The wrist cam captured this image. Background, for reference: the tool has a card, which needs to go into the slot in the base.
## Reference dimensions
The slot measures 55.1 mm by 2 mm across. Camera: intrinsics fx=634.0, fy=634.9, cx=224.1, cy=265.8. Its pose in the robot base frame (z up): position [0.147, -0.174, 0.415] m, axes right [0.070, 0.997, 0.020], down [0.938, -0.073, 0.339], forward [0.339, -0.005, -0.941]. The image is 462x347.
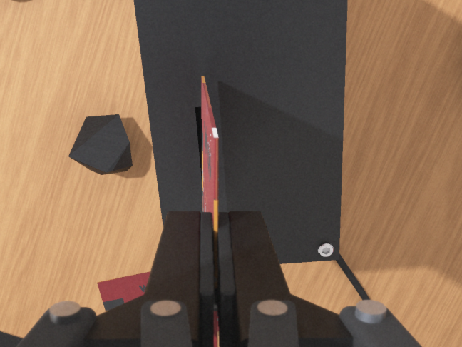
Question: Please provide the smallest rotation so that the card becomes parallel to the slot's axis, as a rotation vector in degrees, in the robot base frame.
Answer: [2, 6, 0]
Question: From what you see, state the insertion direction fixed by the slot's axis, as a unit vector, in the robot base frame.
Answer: [-0.20, 0.00, -0.98]
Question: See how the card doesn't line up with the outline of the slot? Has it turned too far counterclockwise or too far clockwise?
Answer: clockwise
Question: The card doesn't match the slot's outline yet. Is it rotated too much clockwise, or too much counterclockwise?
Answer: It's rotated too much clockwise.
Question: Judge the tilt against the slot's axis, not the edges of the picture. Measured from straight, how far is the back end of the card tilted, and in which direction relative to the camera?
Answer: 6°, toward the camera
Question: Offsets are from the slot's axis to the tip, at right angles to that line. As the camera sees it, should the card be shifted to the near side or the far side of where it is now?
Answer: the far side
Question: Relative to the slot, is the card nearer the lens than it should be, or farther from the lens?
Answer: Nearer
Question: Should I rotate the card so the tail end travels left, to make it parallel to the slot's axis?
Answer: Yes
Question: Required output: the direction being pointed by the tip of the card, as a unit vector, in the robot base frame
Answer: [-0.09, -0.04, -1.00]
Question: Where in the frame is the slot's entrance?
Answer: (204, 182)
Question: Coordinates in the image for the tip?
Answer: (203, 159)
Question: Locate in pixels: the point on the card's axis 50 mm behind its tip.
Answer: (209, 208)
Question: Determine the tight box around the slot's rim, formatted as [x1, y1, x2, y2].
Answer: [195, 107, 213, 248]
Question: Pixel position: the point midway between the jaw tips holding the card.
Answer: (214, 249)
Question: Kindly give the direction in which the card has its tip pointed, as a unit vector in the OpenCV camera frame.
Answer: [-0.06, -0.41, 0.91]
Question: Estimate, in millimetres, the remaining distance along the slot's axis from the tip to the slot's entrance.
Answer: 10.2 mm
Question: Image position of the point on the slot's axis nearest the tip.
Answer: (204, 194)
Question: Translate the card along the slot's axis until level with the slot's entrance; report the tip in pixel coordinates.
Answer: (203, 148)
